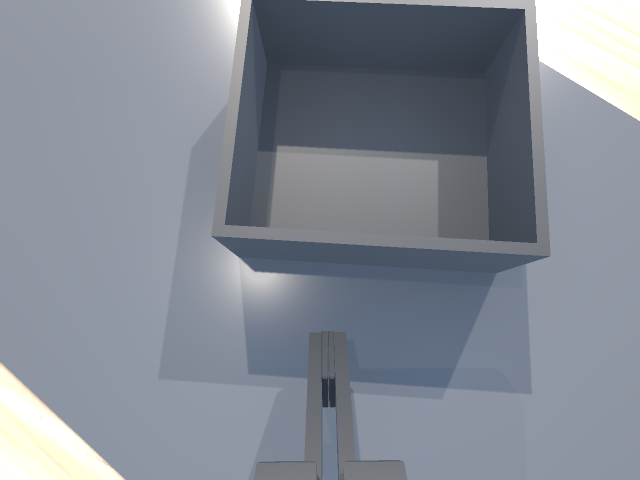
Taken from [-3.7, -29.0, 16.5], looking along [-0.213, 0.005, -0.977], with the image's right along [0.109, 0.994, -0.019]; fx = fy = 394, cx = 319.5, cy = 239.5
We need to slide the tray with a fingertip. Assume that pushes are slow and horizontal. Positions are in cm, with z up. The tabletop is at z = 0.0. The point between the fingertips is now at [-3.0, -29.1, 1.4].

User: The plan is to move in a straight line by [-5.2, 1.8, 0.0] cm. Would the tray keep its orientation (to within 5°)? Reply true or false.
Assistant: true

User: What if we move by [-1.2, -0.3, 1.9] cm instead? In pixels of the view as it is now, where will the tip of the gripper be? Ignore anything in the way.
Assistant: [315, 310]

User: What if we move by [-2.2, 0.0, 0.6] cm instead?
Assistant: [321, 284]
